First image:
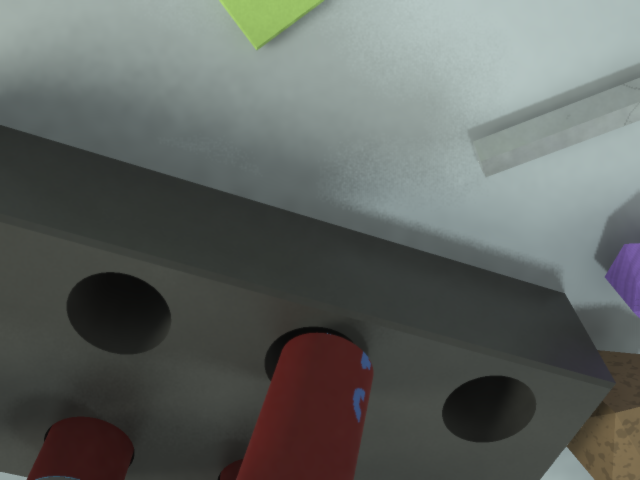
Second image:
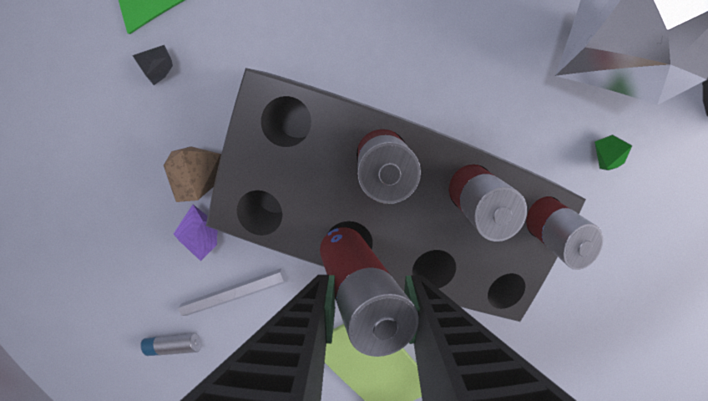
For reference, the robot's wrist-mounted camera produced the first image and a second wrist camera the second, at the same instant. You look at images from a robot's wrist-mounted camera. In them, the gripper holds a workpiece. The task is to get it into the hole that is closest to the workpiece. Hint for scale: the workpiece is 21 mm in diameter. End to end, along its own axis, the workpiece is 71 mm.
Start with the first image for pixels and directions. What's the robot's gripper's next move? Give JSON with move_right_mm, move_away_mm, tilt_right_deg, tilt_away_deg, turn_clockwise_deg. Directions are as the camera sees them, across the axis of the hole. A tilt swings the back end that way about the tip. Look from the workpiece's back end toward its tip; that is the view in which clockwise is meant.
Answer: {"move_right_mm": -3.0, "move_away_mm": 1.9, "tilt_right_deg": 12, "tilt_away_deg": -6, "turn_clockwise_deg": 0}
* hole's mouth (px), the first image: (313, 365)
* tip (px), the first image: (326, 365)
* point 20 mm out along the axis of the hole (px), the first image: (312, 433)
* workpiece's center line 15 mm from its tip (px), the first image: (311, 420)
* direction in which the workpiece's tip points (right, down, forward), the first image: [0.21, -0.59, 0.78]
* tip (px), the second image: (342, 249)
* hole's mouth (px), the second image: (349, 243)
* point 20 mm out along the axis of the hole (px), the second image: (347, 263)
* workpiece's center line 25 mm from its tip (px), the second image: (353, 269)
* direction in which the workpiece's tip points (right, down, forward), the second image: [-0.21, -0.20, 0.96]
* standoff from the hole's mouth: 2.4 mm
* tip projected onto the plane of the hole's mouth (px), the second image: (342, 247)
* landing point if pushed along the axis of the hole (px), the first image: (326, 358)
